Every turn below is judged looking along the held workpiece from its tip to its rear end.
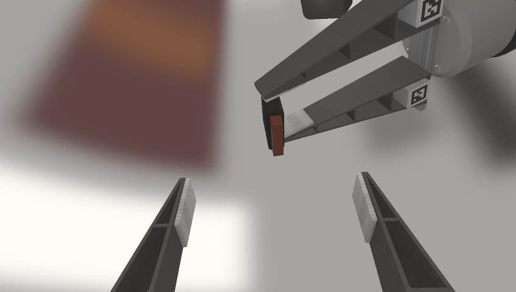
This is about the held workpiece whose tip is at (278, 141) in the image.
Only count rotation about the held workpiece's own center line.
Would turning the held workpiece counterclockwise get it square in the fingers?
Yes
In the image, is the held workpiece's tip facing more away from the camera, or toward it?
Toward
